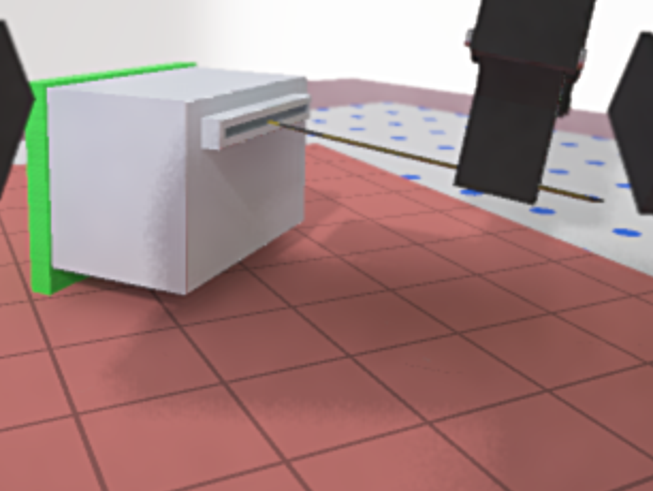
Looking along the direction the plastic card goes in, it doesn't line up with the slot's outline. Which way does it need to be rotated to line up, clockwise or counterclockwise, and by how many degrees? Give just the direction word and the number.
counterclockwise 14
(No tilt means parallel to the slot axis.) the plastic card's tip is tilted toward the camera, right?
yes
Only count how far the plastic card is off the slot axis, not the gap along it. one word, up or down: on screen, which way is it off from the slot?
down
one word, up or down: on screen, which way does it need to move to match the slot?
up
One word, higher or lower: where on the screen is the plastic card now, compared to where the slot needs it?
lower
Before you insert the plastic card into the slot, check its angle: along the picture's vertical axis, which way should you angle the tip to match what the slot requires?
Down
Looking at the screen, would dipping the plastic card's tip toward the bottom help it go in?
Yes
